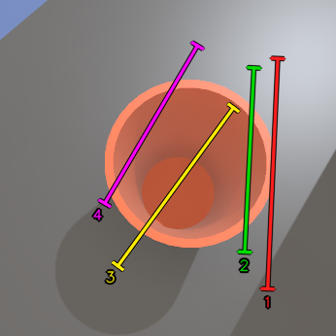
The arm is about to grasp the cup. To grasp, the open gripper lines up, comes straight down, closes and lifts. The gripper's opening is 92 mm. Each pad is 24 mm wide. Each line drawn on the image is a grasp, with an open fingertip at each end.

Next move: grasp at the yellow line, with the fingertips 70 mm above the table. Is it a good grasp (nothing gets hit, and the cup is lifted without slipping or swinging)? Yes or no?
Yes
